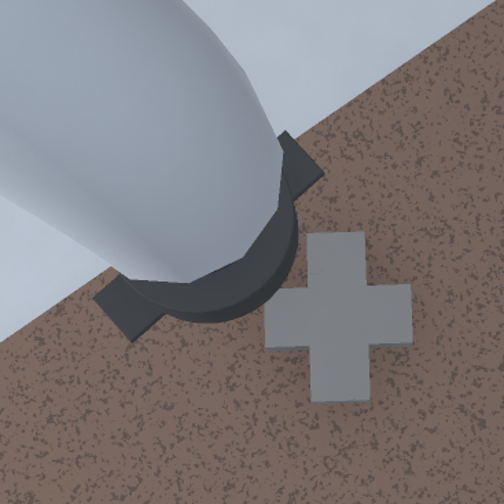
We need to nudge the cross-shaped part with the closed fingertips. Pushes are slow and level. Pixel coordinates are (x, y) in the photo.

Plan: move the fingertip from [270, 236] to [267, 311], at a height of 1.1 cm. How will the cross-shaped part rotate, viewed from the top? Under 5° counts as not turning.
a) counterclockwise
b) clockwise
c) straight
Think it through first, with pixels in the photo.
In the photo, it goes mostly down.
The center of mass is at [338, 318].
The push's line passes left of the center of mass.
Pushing down, left of the center of mass, turns it counterclockwise.
Answer: a
